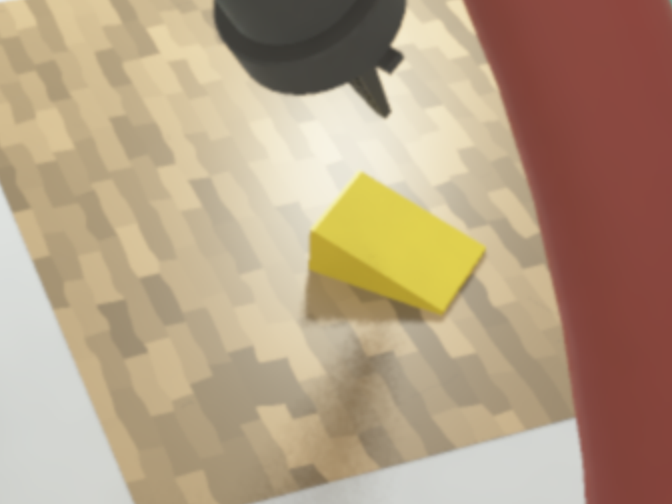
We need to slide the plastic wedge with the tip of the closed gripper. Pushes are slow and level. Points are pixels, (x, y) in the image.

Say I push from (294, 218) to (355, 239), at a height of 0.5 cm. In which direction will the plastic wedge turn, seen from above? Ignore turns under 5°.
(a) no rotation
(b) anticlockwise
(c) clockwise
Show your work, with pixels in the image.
In the image, it goes mostly right.
The center of mass is at (381, 241). Projected to the push's height, it's at (380, 246).
The push's line passes through the center of mass.
Pushing right, through the center of mass, slides it with almost no turn.
Answer: a
